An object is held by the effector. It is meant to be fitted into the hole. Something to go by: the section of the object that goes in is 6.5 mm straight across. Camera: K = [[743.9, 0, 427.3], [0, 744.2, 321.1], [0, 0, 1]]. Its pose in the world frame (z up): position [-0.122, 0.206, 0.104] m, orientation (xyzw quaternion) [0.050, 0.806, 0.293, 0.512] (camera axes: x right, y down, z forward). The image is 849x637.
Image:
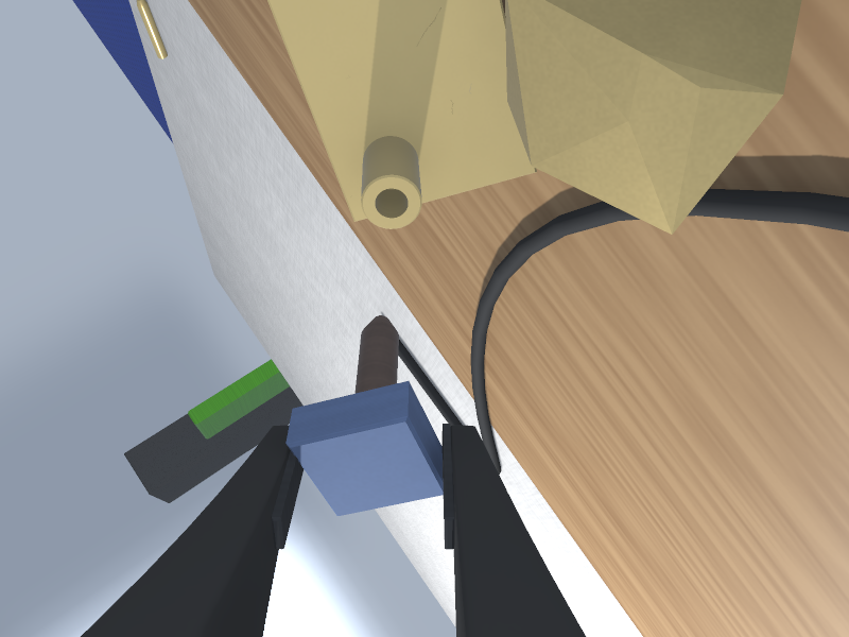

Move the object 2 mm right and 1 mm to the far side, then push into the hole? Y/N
No. Tilt the object's back end 3° right and 3° to the near side, pivoting on its tip. Then make that move, and push it straight in.
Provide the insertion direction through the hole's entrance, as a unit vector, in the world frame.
[0.83, -0.19, -0.52]
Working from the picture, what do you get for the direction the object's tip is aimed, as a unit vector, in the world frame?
[0.79, -0.22, -0.57]
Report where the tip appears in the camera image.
(381, 321)
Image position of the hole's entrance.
(391, 203)
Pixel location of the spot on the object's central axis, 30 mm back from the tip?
(371, 456)
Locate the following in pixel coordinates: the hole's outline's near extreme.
(391, 188)
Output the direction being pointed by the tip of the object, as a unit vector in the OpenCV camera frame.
[0.00, -0.65, 0.76]
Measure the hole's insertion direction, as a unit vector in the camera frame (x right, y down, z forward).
[-0.05, -0.61, 0.79]
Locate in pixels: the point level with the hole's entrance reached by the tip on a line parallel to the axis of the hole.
(381, 198)
